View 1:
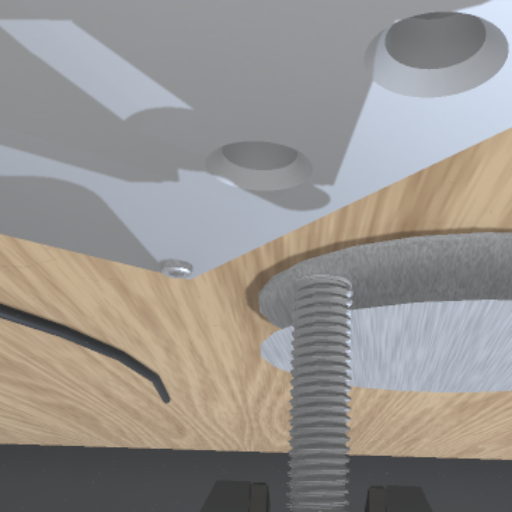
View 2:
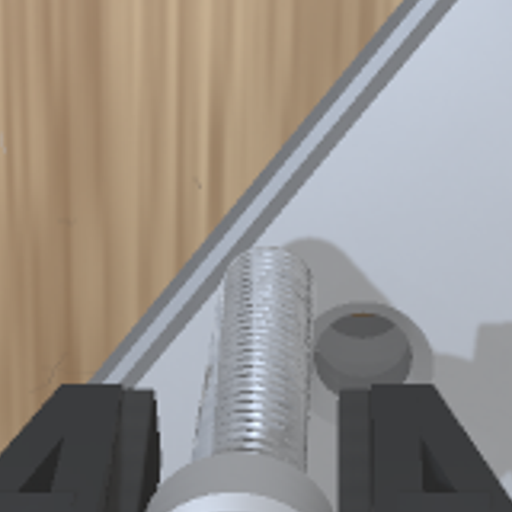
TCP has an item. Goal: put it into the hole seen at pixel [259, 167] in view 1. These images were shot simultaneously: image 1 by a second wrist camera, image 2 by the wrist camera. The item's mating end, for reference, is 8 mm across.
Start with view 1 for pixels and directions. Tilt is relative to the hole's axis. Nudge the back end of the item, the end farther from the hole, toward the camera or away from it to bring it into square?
Away from it

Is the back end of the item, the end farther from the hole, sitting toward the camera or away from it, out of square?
Toward the camera

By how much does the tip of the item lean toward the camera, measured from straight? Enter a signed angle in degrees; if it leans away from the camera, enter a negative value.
-2°

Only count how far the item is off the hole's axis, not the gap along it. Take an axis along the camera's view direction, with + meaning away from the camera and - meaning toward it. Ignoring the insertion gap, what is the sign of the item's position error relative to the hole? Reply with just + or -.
+

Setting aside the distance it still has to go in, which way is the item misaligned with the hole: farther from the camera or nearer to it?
Farther

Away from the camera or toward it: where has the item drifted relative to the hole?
Away from it

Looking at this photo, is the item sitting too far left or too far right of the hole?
It's sitting too far right.
